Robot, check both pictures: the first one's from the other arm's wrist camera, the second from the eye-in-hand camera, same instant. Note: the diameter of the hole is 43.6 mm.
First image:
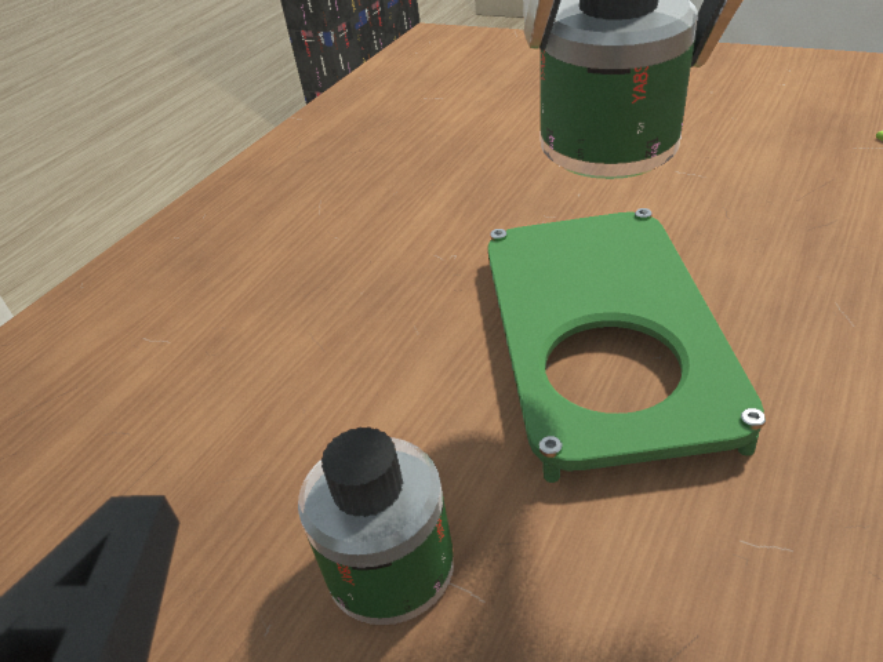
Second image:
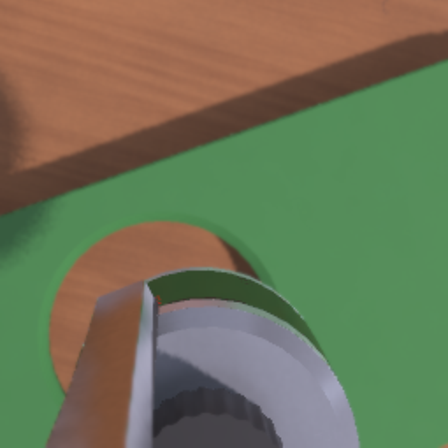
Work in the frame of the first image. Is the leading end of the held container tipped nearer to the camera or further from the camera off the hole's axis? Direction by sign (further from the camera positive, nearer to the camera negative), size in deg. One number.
2

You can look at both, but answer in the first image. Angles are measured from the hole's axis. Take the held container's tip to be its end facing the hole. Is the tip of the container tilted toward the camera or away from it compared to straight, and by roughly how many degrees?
Away from the camera, 2°

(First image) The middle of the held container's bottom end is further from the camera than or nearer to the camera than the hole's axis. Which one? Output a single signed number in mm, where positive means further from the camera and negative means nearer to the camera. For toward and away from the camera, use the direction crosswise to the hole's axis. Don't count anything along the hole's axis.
4

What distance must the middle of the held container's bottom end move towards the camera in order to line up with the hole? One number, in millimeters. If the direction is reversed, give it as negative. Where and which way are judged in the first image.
4

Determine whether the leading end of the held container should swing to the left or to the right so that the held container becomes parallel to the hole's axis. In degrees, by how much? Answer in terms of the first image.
right, 2°

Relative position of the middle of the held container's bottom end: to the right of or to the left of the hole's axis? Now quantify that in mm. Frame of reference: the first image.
left, 3 mm
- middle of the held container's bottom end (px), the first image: (608, 146)
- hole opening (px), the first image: (612, 359)
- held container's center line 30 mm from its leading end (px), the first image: (616, 33)
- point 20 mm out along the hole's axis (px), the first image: (614, 311)
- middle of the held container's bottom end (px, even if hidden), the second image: (200, 392)
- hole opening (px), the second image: (162, 336)
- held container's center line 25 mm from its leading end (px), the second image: (205, 438)
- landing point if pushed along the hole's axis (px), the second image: (180, 318)
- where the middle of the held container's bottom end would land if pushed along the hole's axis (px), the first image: (602, 351)

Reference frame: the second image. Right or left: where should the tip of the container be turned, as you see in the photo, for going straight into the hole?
left

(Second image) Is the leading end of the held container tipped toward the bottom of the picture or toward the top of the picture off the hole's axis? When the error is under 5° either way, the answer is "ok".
ok

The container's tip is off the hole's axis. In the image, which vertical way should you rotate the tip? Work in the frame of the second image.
Down
